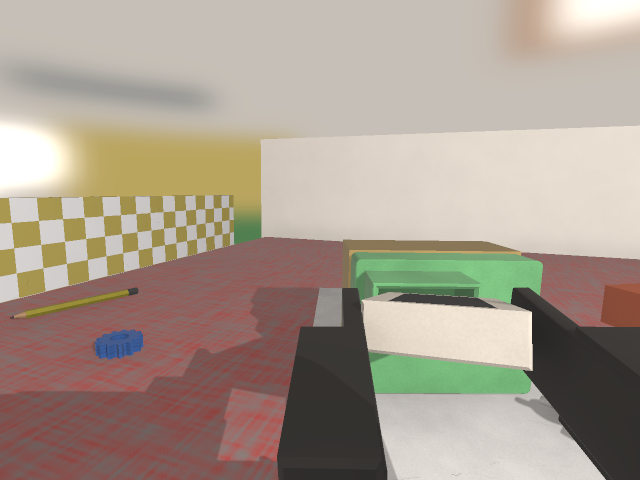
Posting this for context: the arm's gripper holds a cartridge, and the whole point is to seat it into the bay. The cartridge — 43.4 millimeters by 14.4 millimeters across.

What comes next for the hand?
Swing the cartridge's back end 19 degrees to the right and 13 degrees toward the bottom of the picture, pivoting on its leading end. Shift the cartridge 0.9 mm to the left and 2.7 mm toward the bottom of the picture. Then guide it straight in.

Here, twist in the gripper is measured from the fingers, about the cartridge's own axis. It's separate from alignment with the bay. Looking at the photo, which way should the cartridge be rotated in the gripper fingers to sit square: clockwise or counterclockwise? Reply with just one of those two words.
counterclockwise

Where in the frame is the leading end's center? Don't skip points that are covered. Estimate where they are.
[439, 311]

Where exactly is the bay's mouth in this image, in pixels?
[426, 306]

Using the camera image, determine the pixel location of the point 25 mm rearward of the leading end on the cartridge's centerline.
[439, 318]

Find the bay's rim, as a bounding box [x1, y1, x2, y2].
[377, 289, 475, 324]

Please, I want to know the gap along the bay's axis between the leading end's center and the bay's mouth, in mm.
14.8 mm

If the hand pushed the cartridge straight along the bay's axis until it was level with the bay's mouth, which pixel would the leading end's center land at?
[428, 301]
